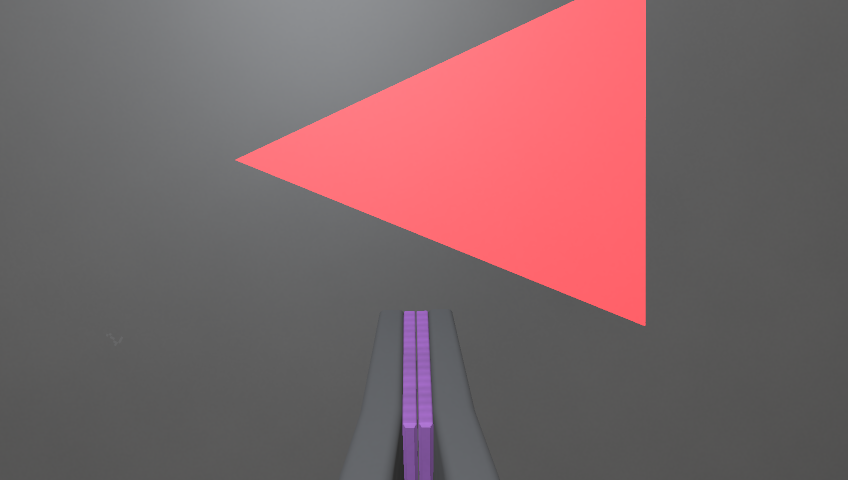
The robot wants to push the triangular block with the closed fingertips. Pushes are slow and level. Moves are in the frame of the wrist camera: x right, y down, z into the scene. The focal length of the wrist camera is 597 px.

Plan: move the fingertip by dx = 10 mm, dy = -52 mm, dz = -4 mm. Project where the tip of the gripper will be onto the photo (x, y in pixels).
[467, 94]

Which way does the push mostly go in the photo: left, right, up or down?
up

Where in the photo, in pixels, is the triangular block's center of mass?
[495, 159]

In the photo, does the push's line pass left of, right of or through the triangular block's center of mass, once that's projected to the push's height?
Left of it

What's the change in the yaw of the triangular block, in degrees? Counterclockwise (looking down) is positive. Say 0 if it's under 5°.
-33

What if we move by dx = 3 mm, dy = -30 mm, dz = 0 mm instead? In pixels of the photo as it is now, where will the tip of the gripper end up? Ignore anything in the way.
[432, 202]

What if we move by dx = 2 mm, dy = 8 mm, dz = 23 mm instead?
[427, 367]
